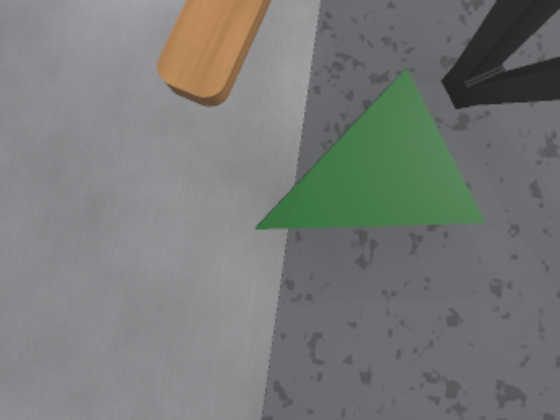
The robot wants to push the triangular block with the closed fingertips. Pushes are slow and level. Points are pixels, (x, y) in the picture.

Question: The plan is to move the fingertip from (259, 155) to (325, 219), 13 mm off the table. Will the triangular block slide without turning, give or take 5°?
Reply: No
